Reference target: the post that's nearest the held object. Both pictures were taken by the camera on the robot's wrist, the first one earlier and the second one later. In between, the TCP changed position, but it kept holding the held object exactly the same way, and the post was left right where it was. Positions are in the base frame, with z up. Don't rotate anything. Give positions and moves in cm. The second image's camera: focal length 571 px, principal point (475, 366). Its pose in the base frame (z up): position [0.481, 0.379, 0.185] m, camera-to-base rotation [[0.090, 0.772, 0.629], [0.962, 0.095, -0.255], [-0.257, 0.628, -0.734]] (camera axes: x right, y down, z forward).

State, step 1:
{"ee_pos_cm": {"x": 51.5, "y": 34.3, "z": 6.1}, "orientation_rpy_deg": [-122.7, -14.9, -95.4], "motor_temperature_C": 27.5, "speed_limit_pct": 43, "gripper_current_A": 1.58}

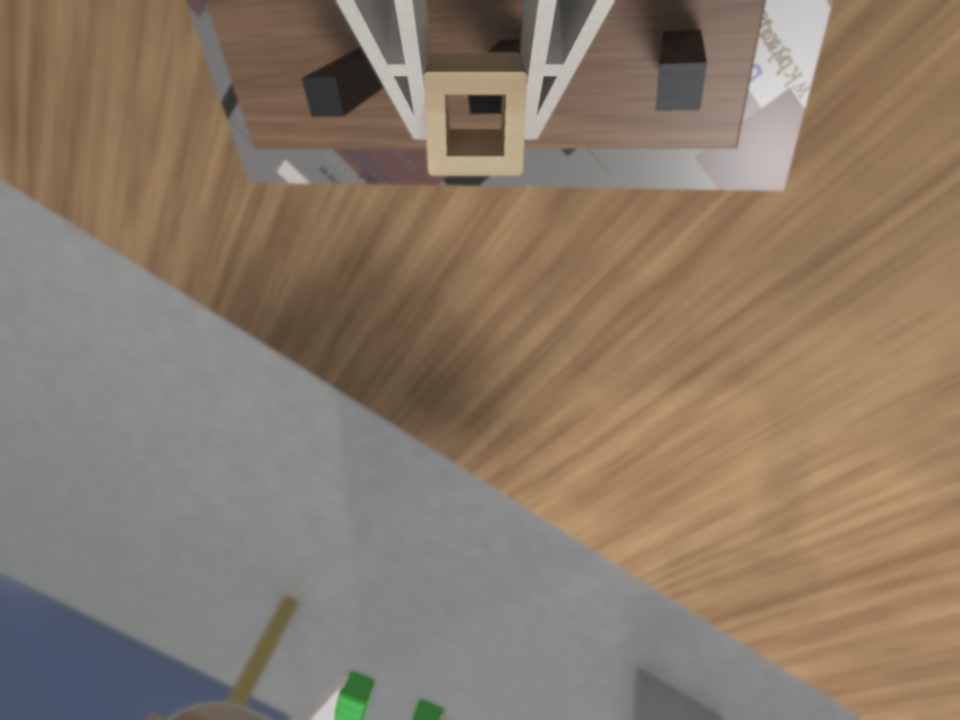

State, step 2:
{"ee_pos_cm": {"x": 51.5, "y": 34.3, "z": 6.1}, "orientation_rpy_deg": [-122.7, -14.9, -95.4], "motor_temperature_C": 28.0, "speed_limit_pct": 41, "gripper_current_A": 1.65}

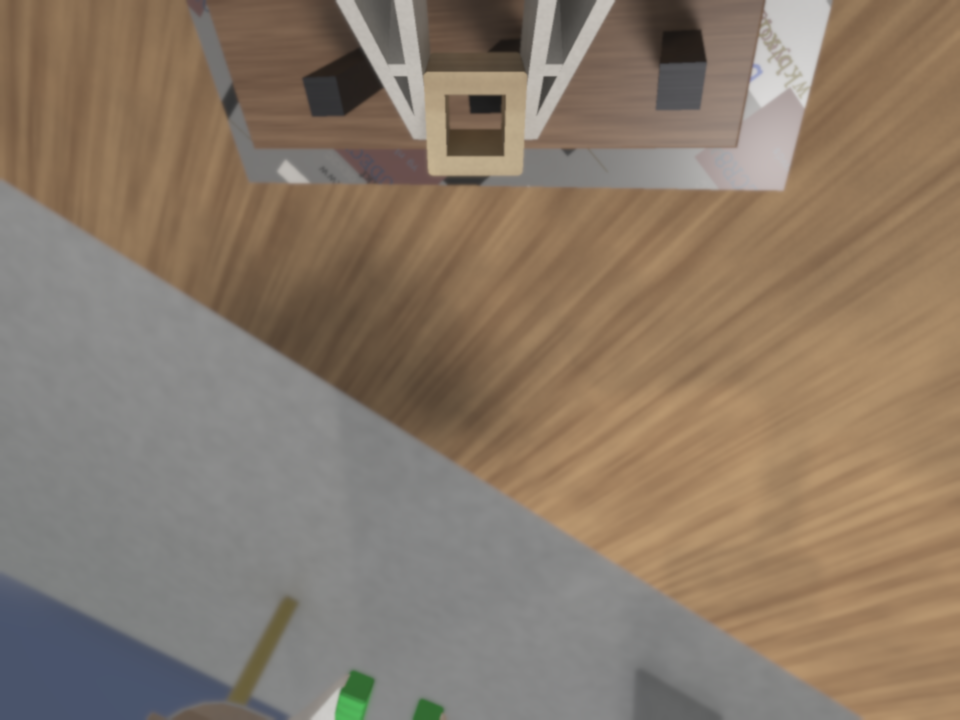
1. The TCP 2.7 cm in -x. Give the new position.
{"x": 48.8, "y": 34.3, "z": 6.1}
